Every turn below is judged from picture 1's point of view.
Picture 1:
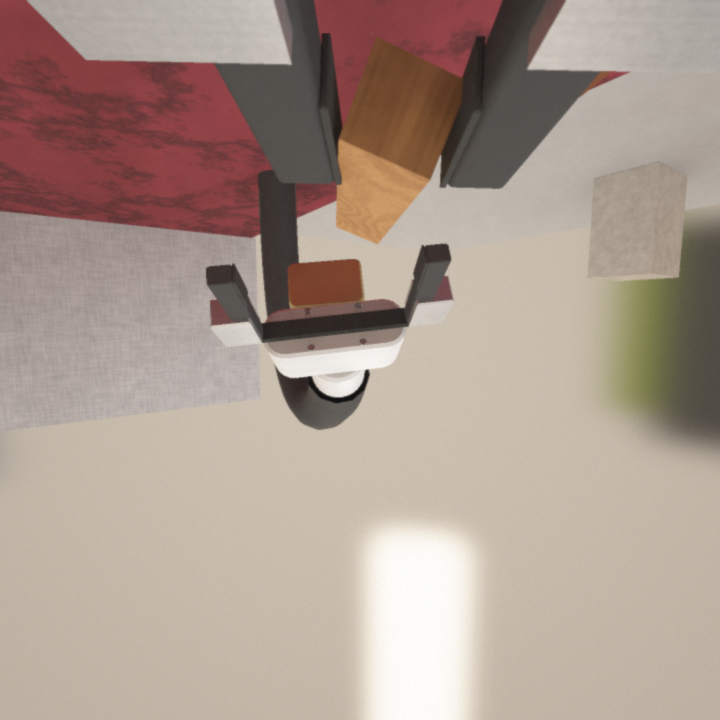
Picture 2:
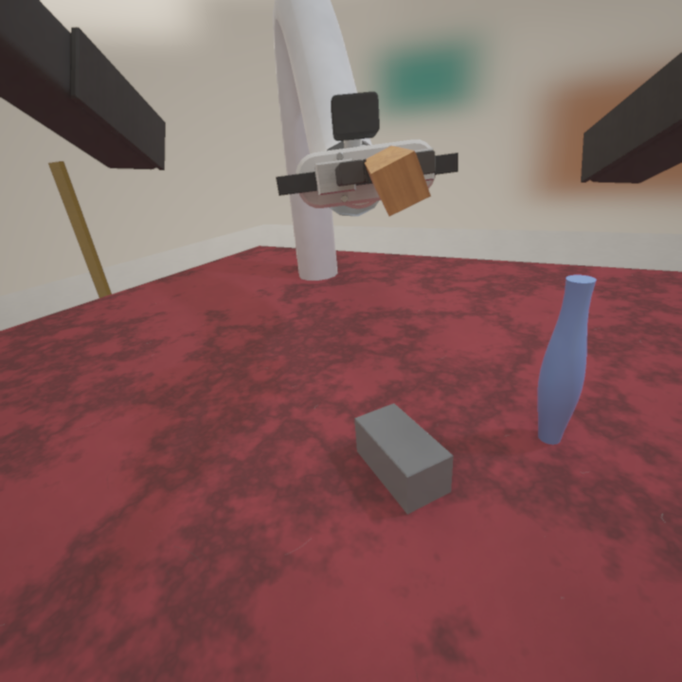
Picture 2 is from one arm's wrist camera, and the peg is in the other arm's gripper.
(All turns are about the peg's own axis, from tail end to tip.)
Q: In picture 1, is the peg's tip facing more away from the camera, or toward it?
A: away
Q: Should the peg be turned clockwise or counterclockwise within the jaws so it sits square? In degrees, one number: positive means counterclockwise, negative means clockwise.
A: 20
